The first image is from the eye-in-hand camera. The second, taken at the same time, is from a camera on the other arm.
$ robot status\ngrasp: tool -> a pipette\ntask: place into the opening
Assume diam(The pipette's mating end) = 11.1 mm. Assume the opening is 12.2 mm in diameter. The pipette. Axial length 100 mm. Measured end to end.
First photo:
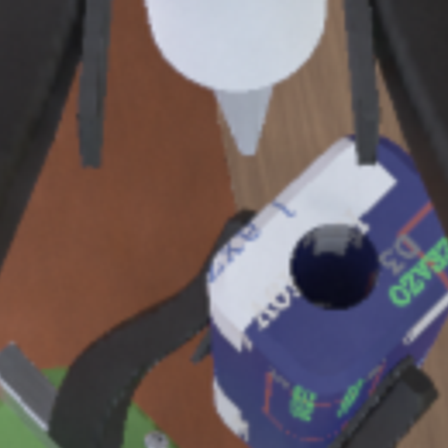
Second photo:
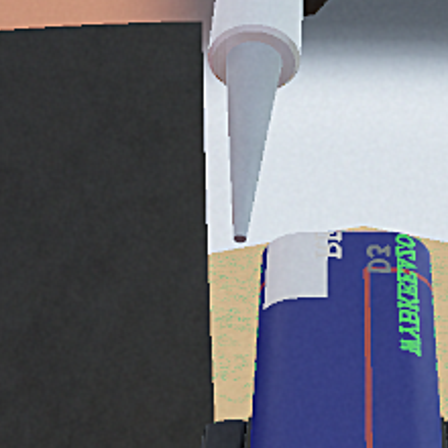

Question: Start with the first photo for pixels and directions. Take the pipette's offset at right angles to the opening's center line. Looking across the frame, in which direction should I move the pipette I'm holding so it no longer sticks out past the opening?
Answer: To the right.
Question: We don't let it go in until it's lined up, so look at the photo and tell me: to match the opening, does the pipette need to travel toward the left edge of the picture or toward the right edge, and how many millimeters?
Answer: Toward the right edge, 13.2 mm
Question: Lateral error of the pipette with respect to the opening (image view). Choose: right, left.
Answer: Left
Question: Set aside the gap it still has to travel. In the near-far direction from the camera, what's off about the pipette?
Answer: It's too far from the camera.
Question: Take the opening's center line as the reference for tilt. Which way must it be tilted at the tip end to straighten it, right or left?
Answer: left
